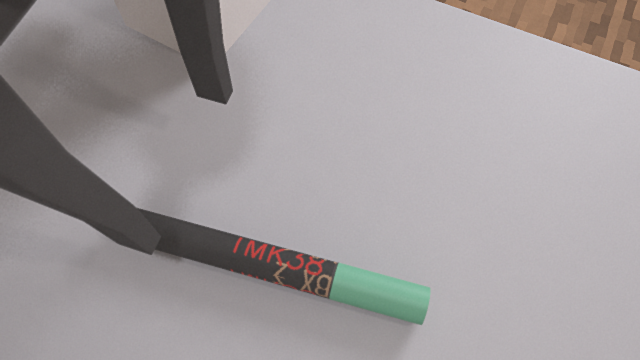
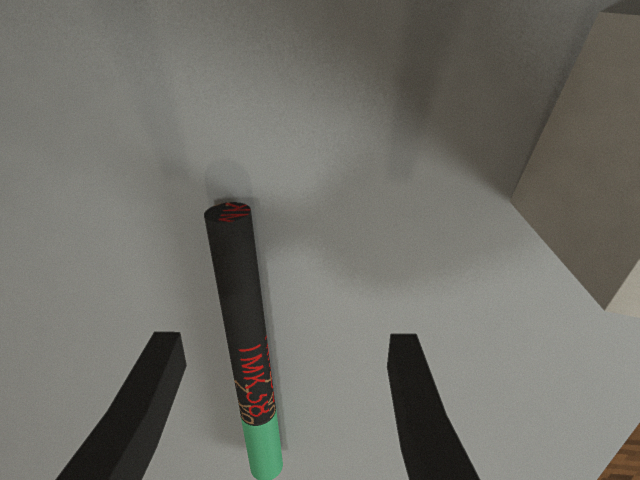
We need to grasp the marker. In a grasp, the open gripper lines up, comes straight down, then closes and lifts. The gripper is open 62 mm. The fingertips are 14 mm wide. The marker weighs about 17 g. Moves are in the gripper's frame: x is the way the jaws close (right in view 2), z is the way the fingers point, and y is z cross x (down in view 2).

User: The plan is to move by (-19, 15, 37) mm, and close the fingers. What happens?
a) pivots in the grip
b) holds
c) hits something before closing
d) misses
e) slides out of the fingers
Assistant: b

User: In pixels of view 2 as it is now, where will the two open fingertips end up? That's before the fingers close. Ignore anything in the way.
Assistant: (168, 310) and (325, 311)

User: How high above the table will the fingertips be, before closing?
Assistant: 7 mm
